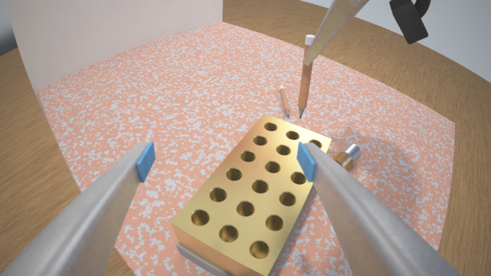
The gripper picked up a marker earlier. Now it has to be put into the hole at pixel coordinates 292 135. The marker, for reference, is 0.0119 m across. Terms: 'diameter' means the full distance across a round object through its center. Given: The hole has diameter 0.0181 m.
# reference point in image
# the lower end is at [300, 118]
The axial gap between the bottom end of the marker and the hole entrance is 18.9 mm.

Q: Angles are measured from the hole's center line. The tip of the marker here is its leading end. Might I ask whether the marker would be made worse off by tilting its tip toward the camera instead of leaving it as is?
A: Yes
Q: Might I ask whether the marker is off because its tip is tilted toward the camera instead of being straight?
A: Yes
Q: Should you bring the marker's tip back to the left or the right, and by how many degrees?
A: The left, 4°
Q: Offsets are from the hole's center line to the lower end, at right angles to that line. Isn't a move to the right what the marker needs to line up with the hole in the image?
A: No
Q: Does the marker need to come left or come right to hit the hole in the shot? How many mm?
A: Left, 4.6 mm
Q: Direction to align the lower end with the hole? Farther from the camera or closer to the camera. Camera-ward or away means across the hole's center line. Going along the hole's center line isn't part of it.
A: closer
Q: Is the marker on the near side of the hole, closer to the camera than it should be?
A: No
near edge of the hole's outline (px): [291, 139]
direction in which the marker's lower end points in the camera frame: [-0.01, 0.80, 0.60]
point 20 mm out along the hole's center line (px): [295, 123]
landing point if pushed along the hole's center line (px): [297, 129]
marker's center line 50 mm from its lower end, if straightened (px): [307, 87]
